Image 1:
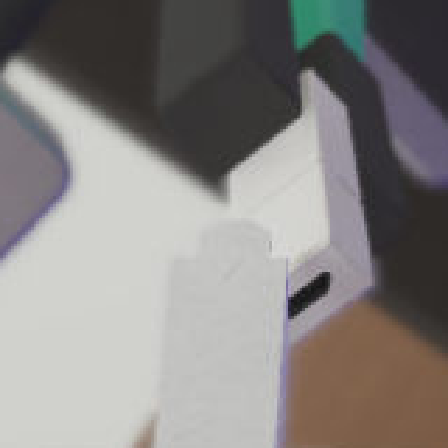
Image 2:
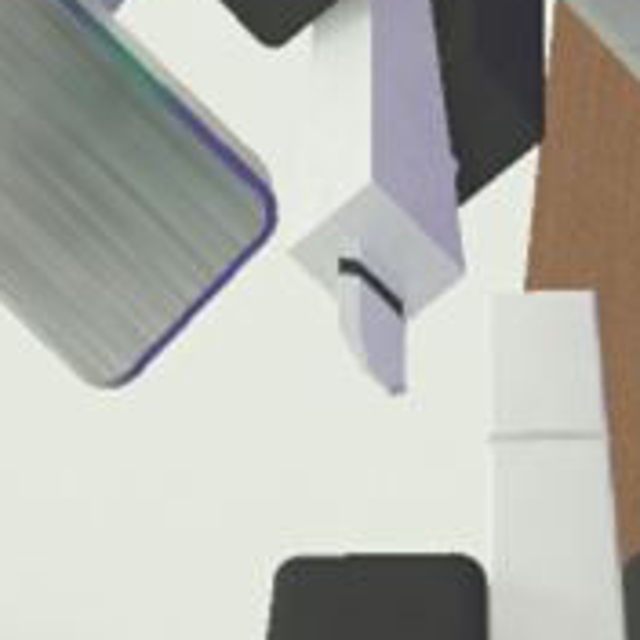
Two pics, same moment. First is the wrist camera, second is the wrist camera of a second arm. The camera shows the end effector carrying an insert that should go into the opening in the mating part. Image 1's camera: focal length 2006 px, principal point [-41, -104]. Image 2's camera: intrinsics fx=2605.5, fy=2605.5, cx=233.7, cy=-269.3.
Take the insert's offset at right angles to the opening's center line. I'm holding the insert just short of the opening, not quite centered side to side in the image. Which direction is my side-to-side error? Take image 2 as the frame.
Leftward.
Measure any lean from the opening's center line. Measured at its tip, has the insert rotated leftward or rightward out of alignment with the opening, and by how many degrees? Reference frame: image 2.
Rightward, 2°
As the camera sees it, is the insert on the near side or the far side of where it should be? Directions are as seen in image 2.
the far side
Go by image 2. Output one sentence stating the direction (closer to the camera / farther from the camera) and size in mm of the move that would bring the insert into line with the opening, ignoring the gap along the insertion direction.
Move it 1.4 mm closer to the camera.
